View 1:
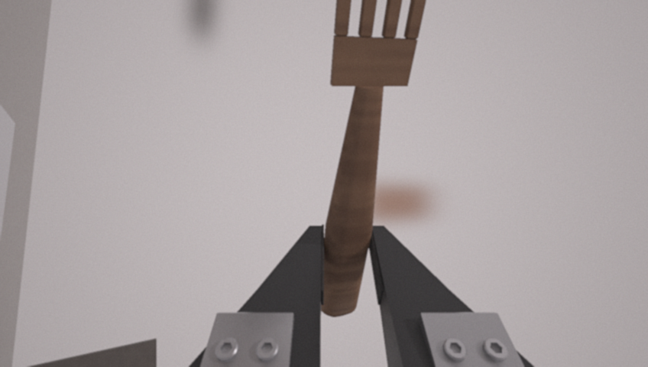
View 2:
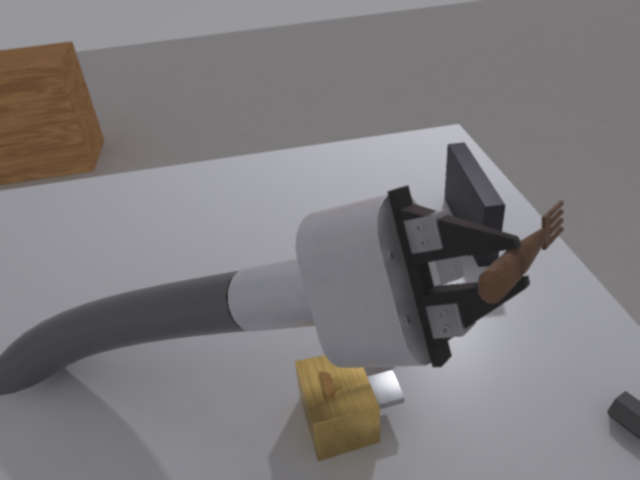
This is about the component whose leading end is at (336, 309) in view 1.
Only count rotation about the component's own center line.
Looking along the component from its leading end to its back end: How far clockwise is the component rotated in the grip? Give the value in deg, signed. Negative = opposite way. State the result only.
14
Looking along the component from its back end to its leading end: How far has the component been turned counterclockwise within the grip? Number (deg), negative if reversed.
14
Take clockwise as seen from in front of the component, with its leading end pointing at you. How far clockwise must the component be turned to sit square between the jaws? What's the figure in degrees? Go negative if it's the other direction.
-14
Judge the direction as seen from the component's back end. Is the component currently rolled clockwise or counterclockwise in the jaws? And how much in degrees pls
Counterclockwise, 14°
